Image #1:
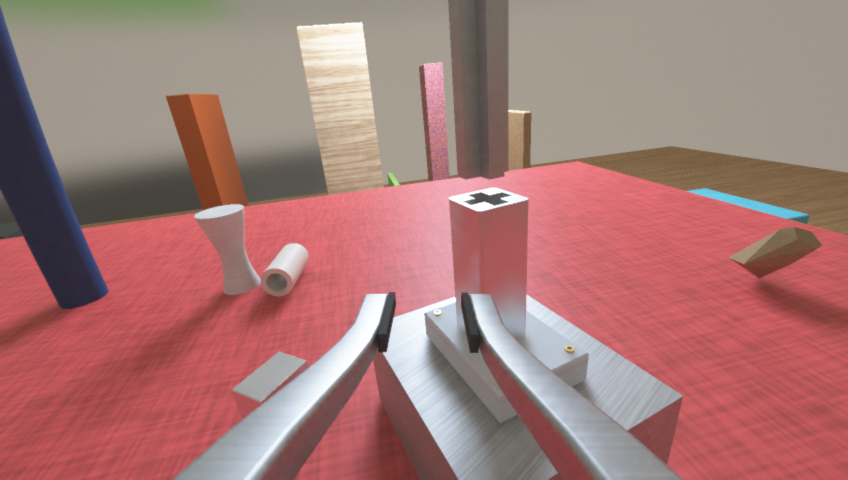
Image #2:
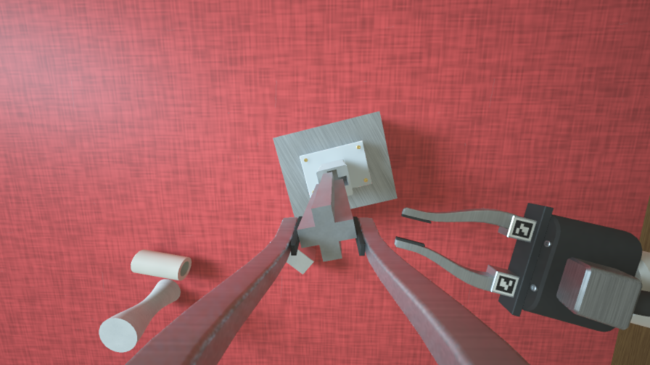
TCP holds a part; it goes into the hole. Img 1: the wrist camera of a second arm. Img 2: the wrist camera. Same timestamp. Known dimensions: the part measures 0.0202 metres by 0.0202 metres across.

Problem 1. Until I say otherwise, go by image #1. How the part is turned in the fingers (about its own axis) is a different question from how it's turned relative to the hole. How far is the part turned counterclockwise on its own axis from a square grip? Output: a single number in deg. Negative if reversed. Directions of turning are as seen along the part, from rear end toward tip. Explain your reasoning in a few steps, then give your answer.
Across its tip, its midline runs from (461, 178) to (503, 170)
Square in the fingers, that would run from (459, 177) to (505, 170)
So it's rolled about 12° counterclockwise
So: 12
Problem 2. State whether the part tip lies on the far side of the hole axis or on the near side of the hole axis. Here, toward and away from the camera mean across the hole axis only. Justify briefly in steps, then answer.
Tip at (483, 174), hole at (487, 198)
Gap along the axis ≈ 9.7 mm
Pushed straight in, it lands at (483, 196)
Its miss has a component of 1.9 px to the far side
Scale that way ≈ 0.67 px/mm
Offset = 1.9 / 0.67 = 2.8 mm
So: Far side
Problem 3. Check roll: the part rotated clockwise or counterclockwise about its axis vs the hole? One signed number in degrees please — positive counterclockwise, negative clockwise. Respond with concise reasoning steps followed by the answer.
Across its tip, its midline runs from (461, 178) to (503, 170)
Matched to the hole, that would run from (462, 178) to (503, 169)
So it's rolled about 2° clockwise
So: -2
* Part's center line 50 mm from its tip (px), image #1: (479, 37)
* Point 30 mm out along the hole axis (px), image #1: (485, 123)
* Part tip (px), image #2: (330, 185)
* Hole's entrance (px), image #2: (334, 183)
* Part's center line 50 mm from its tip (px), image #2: (329, 202)
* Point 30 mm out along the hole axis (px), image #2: (334, 190)
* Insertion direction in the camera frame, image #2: [0.04, -0.16, 0.99]
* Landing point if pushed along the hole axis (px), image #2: (330, 183)
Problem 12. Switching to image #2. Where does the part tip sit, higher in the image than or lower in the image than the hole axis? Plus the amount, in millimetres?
Lower, 0.4 mm
